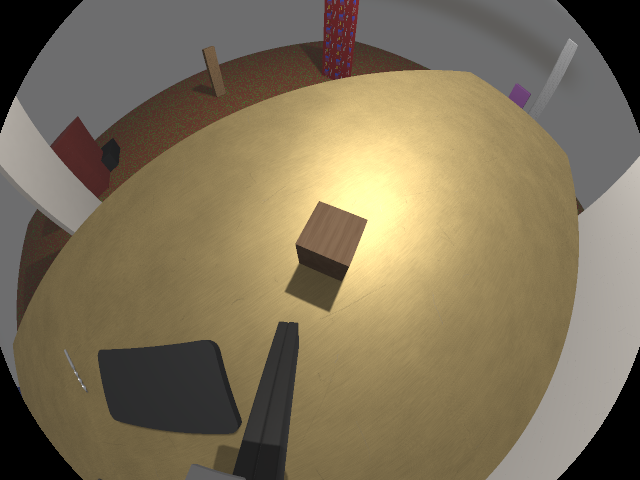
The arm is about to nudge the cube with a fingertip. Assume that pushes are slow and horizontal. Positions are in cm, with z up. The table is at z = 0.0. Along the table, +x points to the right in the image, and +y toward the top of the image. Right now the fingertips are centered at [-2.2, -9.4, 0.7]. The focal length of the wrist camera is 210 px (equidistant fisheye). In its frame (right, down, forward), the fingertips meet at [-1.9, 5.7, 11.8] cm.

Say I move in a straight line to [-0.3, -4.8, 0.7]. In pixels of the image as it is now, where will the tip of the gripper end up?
[320, 264]

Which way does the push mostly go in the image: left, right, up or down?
up

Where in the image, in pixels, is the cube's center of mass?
[331, 243]

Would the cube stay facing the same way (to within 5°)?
Yes

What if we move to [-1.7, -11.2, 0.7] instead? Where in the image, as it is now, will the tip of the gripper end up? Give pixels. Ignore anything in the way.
[298, 362]
